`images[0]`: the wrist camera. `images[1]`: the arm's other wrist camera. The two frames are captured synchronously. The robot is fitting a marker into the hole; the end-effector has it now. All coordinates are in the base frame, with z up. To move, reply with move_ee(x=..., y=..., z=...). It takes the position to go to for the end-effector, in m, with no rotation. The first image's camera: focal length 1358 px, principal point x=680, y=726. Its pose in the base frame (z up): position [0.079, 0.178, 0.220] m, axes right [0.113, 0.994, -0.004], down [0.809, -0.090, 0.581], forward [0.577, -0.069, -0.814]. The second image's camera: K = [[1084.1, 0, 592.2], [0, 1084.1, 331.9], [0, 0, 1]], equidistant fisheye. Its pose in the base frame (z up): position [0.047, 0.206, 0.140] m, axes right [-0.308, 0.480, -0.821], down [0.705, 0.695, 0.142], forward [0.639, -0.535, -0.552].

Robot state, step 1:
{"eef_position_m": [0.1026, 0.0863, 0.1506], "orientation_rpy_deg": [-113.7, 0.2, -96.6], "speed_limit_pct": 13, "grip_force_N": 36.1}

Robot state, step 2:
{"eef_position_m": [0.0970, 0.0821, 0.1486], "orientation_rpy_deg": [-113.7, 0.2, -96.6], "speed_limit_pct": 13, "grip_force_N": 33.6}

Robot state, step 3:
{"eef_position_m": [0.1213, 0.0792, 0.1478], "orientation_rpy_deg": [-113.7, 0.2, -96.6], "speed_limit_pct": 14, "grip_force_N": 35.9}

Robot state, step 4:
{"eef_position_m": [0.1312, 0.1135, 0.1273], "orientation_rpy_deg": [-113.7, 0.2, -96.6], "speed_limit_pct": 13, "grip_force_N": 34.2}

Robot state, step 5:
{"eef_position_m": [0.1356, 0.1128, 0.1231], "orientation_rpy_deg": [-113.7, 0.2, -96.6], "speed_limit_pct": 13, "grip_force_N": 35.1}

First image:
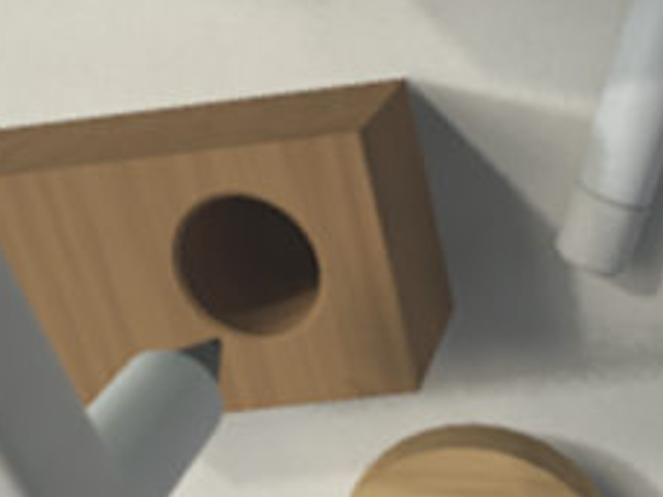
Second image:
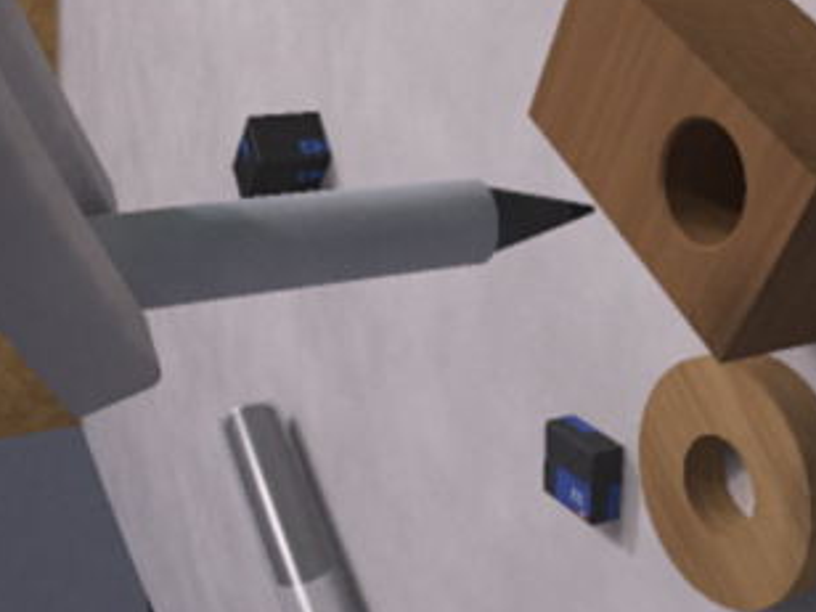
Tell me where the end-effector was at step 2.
[0.0970, 0.0821, 0.1486]
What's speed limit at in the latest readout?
13%
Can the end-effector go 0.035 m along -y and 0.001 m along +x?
move_ee(x=0.1366, y=0.0778, z=0.1231)
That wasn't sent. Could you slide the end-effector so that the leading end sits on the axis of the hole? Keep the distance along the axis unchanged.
move_ee(x=0.1320, y=0.1132, z=0.1231)
